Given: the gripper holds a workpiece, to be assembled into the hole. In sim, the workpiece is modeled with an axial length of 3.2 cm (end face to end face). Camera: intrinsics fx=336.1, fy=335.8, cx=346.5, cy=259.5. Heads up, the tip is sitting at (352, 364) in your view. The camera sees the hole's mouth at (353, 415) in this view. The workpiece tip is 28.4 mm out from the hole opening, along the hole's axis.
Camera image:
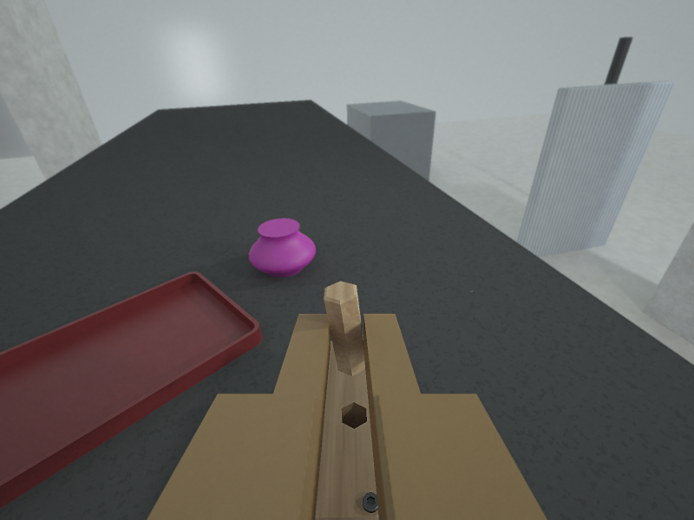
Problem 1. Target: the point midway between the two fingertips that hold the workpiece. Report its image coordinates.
(347, 328)
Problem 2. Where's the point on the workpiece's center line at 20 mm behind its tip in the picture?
(345, 320)
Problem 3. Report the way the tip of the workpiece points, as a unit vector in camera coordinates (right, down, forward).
[0.12, 0.84, 0.53]
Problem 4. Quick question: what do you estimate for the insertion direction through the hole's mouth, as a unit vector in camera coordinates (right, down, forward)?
[0.03, 0.85, 0.53]
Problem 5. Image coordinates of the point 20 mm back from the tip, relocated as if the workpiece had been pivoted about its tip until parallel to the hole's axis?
(351, 320)
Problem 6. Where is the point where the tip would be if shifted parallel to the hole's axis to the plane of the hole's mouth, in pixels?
(353, 414)
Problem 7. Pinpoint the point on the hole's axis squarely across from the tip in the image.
(352, 364)
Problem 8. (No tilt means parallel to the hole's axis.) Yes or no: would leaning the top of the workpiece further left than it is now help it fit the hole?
no
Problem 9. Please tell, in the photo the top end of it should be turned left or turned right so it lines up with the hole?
right
